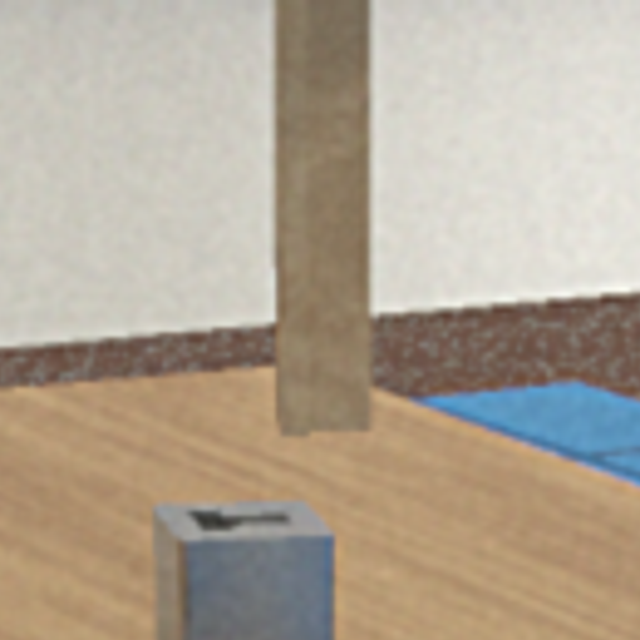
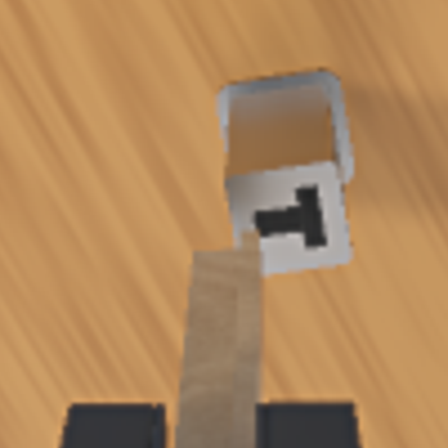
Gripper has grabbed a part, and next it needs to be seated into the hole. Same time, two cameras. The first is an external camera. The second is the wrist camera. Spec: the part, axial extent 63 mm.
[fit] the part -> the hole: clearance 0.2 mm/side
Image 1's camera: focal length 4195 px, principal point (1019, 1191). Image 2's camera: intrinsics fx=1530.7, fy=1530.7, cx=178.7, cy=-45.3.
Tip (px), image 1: (324, 428)
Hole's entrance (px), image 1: (242, 519)
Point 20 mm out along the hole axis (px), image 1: (239, 326)
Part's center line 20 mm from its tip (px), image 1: (323, 232)
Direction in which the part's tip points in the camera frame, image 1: [-0.06, 0.93, 0.36]
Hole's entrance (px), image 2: (288, 220)
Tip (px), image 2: (227, 261)
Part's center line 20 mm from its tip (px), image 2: (223, 340)
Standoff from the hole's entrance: 9.4 mm
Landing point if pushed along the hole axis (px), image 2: (228, 230)
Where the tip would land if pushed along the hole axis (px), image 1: (324, 517)
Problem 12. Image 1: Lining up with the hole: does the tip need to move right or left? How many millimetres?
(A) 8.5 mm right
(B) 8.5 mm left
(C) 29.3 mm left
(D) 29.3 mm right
B
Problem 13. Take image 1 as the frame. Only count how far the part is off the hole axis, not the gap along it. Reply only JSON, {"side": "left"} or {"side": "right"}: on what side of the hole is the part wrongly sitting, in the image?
{"side": "right"}
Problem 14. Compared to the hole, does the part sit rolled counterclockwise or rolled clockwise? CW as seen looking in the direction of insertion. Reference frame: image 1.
Clockwise
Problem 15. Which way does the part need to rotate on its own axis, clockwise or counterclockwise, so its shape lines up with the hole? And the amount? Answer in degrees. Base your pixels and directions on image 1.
8° counterclockwise
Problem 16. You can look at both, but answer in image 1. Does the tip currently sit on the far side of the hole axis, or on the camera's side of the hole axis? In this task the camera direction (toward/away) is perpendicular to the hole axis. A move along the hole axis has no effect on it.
Far side
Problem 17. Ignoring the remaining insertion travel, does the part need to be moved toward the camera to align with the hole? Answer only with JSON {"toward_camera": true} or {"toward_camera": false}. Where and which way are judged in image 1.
{"toward_camera": true}
